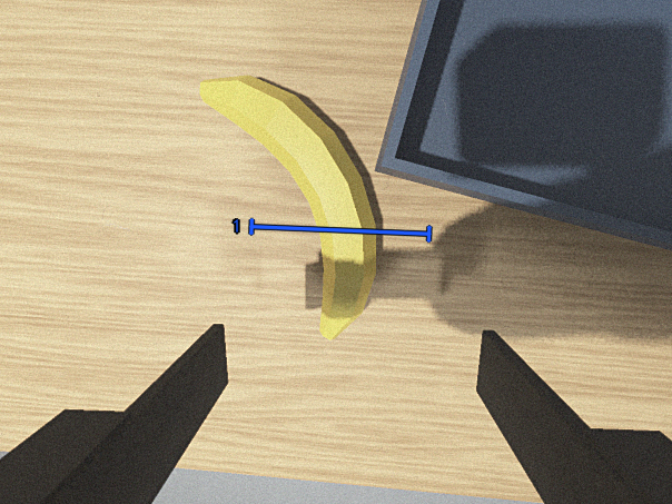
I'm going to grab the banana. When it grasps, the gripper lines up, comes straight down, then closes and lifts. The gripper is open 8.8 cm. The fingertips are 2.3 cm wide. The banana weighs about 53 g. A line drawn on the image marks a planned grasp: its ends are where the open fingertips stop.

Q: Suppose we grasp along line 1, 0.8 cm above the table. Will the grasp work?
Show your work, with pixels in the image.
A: Open fingertips: [251, 226] and [429, 233]
Way in: clear.
The fingers overlap it by 1.6 cm from their tips.
Width at the pads: 3.1 cm
Once gripped, the pads press on it about 5° from head-on.
Weight: about 53 g
Center of mass: [318, 198], 2.0 cm horizontally from the middle of where it's gripped
The pads can hold that.
Answer: Yes.
